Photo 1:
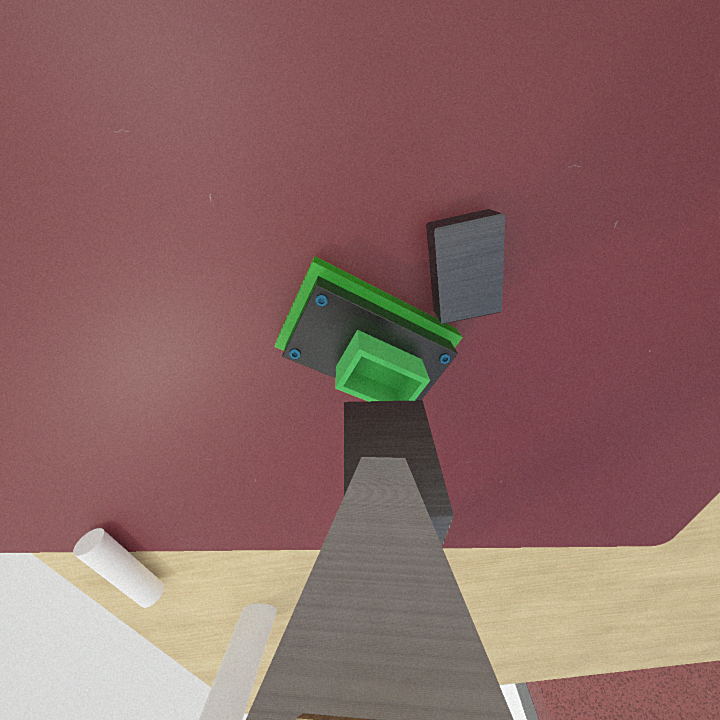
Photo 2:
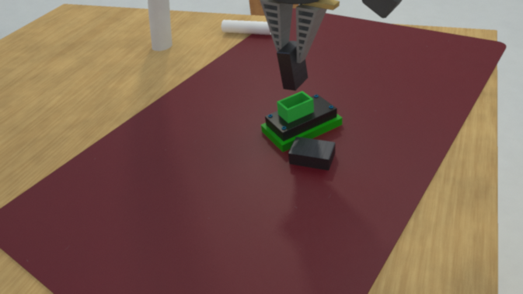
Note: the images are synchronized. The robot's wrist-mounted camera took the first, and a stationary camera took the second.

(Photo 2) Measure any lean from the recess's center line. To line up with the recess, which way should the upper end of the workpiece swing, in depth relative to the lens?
Toward the lens
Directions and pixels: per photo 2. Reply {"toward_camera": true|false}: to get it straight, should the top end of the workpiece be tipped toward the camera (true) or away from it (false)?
{"toward_camera": true}
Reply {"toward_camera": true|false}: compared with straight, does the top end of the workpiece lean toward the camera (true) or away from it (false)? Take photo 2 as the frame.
{"toward_camera": false}
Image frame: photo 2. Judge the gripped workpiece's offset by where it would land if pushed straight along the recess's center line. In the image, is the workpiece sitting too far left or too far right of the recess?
Right
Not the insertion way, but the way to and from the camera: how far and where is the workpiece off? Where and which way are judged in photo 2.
2 mm too far from the camera
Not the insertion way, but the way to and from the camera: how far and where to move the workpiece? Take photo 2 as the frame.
2 mm closer to the camera
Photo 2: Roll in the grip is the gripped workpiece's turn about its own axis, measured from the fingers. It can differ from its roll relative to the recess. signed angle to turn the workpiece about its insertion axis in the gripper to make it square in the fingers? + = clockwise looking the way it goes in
-2°
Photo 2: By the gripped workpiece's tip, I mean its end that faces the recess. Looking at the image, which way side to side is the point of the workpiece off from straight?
Right
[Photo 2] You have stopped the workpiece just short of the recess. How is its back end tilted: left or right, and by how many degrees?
Left, 5°
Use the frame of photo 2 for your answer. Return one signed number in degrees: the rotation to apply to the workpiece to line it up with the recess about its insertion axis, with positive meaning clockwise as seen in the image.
28
